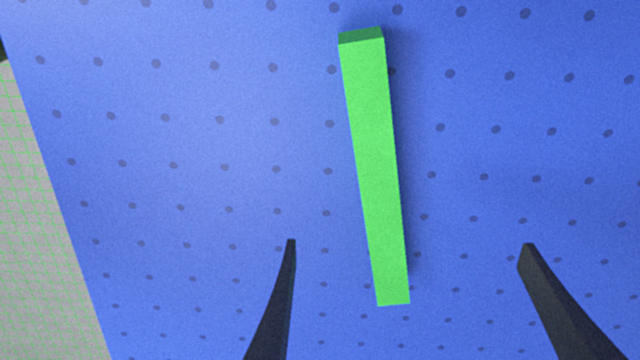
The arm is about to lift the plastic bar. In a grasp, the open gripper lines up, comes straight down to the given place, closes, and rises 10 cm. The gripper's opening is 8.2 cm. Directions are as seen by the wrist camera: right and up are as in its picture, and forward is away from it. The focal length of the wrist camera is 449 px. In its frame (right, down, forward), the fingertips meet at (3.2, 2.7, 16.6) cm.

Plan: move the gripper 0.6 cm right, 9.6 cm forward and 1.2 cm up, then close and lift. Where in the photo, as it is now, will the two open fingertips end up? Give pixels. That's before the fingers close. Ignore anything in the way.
(315, 204) and (456, 206)

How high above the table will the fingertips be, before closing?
1.2 cm

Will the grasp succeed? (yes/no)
yes

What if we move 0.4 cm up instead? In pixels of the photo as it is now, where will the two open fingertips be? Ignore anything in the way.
(296, 240) and (519, 243)
